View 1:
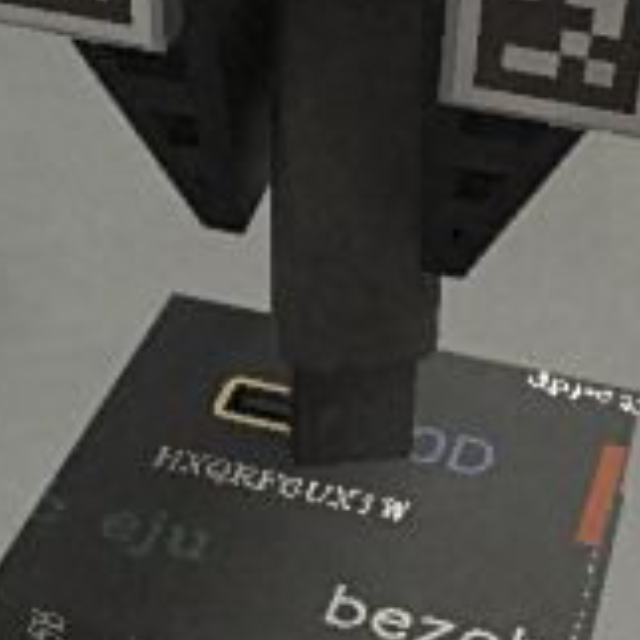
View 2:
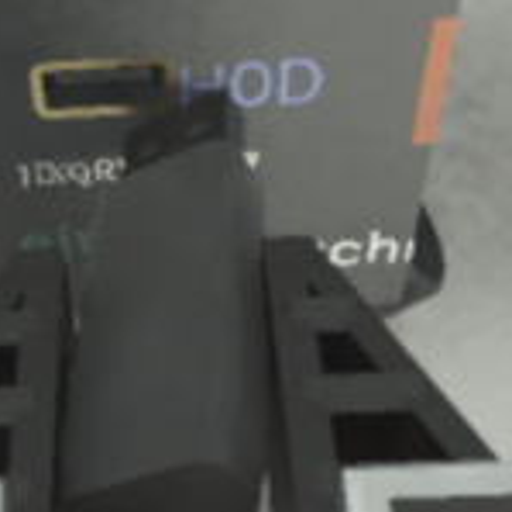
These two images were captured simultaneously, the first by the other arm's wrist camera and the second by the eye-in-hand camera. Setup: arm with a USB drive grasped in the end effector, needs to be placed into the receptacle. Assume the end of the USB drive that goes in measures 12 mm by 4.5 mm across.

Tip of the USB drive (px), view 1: (349, 452)
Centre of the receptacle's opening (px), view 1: (286, 409)
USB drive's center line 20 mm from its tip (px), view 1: (355, 269)
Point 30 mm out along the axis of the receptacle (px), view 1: (301, 154)
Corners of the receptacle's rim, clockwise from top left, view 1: (237, 382), (352, 408), (338, 437), (220, 411)
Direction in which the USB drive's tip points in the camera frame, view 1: [0.02, 0.81, 0.58]
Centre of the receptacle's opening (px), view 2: (103, 87)
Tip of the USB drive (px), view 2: (185, 124)
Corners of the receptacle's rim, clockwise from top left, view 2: (39, 70), (165, 63), (167, 103), (44, 110)
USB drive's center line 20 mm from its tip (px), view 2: (176, 247)
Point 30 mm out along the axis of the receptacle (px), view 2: (103, 317)
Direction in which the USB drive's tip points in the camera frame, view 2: [0.10, -0.68, 0.72]
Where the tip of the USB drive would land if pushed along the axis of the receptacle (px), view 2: (185, 120)
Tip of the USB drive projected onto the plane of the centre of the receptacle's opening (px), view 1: (348, 456)
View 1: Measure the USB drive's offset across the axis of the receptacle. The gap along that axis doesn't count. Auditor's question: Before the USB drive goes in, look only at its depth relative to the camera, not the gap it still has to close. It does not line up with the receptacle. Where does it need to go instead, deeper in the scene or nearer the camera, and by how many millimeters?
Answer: Deeper in the scene, 6.9 mm
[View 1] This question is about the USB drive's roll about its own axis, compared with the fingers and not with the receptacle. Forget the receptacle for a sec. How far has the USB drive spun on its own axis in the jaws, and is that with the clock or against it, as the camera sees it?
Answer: 27 degrees against the clock
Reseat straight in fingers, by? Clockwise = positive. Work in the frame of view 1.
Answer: +27°
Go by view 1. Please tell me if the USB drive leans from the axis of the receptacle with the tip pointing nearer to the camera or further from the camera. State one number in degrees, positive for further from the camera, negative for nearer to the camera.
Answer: -9
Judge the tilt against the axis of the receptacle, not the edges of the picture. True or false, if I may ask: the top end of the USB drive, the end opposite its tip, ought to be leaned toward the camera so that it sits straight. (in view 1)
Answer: True
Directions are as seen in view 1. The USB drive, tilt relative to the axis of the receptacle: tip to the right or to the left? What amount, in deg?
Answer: 3° right
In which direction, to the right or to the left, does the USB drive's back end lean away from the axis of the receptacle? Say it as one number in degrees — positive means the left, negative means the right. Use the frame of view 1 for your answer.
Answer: +3
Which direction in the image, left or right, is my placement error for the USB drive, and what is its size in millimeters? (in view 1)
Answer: Right, 6.7 mm
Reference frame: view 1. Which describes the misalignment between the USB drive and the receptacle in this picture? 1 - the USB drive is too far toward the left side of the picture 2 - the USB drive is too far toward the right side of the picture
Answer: 2
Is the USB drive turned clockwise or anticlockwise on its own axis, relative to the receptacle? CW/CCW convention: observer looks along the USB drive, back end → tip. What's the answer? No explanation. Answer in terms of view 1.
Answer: Anticlockwise
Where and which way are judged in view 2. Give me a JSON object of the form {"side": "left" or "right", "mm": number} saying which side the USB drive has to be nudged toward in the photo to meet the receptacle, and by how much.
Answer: {"side": "left", "mm": 8.2}
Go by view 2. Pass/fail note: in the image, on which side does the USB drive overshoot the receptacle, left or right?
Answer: Right
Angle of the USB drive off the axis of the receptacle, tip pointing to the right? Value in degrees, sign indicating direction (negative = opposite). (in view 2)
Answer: +5
